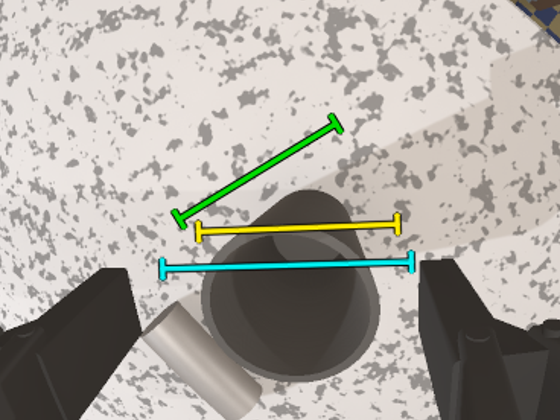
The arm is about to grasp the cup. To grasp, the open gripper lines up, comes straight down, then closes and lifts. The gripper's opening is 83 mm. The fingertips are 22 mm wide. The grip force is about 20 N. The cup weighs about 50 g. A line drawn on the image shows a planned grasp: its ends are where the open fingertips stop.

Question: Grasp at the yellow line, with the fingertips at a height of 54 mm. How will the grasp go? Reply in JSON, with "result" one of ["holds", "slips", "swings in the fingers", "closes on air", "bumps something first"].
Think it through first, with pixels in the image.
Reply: Open fingertips: [198, 231] and [397, 224]
Way in: clear.
The fingers overlap it by 33 mm from their tips.
Width at the pads: 61 mm
Once gripped, the pads press on it about 5° from head-on.
Weight: about 50 g
Center of mass: [301, 261], 22 mm horizontally from the middle of where it's gripped
The pads can hold that.
Answer: {"result": "holds"}
